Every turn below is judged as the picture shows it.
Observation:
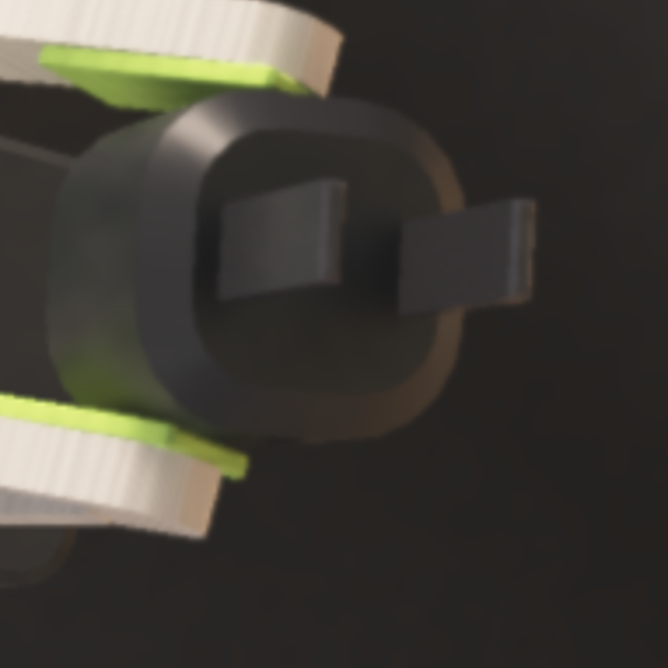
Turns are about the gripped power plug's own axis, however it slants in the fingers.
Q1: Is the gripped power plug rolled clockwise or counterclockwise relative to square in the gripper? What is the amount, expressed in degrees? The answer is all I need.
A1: Counterclockwise, 13°
